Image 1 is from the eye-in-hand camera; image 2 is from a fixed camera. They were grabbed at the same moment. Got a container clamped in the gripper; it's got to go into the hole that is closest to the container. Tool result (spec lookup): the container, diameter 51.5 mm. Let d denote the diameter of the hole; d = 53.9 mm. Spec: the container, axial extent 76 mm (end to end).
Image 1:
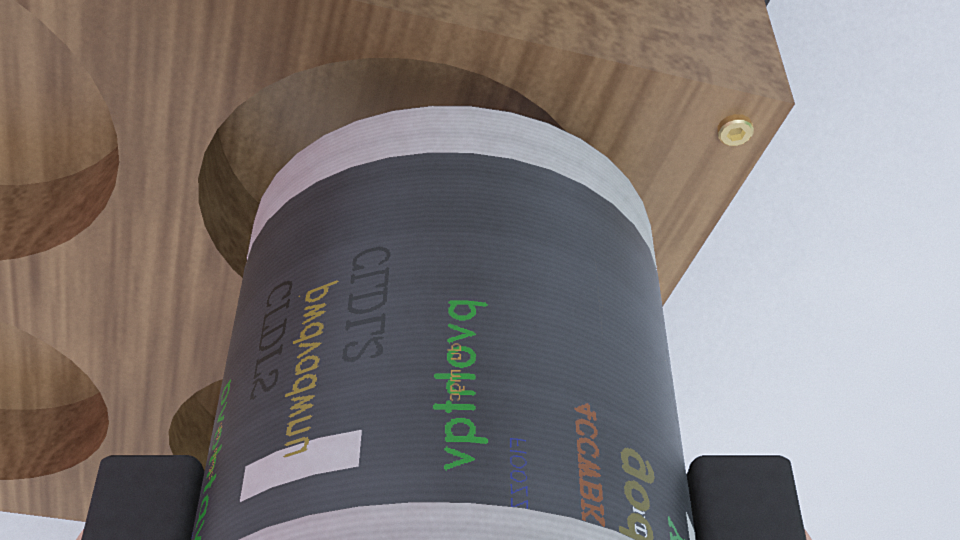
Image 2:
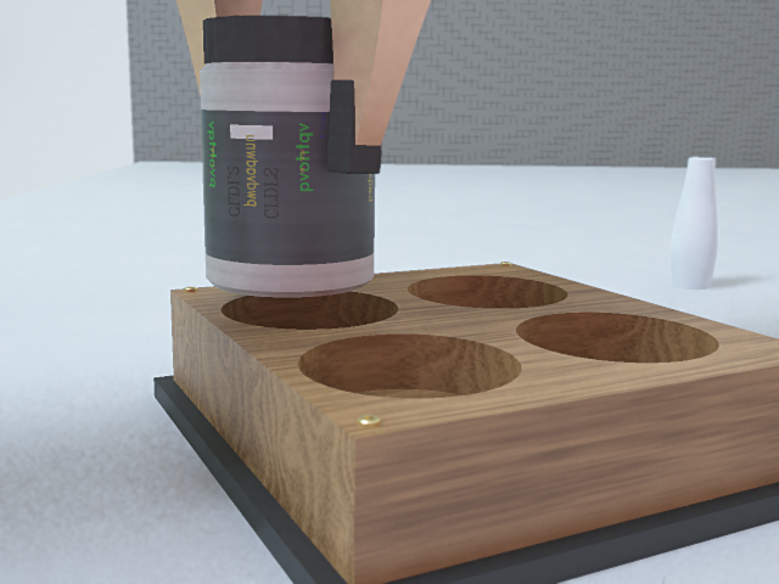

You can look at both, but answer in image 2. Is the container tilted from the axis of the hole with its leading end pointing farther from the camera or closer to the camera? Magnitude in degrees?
0 degrees
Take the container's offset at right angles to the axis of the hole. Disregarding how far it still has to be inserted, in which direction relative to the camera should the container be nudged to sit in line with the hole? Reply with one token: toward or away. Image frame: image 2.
toward
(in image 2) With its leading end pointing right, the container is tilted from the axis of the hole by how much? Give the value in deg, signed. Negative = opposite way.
0
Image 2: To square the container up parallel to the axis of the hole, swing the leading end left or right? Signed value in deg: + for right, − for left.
0
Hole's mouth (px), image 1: [398, 216]
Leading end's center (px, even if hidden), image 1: [453, 247]
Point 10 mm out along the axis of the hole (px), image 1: [394, 271]
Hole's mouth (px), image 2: [310, 307]
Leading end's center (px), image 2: [290, 280]
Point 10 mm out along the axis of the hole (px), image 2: [310, 275]
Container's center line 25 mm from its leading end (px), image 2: [290, 199]
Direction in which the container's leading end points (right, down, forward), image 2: [-0.02, 0.98, 0.21]
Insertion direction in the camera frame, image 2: [-0.01, 0.98, 0.21]
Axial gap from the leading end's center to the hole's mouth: 7.3 mm
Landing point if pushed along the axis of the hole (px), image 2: [290, 303]
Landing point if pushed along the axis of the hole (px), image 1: [454, 207]
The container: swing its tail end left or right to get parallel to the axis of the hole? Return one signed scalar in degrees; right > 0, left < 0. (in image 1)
0
